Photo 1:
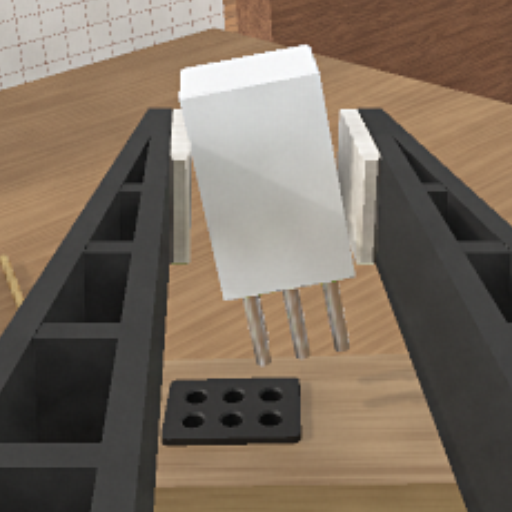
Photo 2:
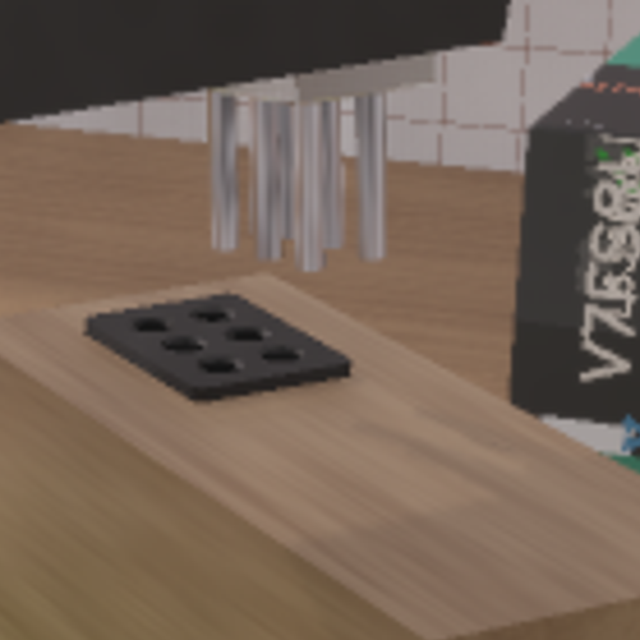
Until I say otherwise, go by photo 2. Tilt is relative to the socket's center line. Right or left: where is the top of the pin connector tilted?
left
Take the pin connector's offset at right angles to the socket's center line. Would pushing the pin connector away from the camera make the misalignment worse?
No
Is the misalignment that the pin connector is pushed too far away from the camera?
No
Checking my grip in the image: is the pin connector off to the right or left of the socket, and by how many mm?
Right, 5.6 mm
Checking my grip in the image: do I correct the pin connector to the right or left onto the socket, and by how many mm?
Left, 5.6 mm
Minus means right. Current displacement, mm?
-5.6 mm
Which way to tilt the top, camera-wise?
Toward the camera.
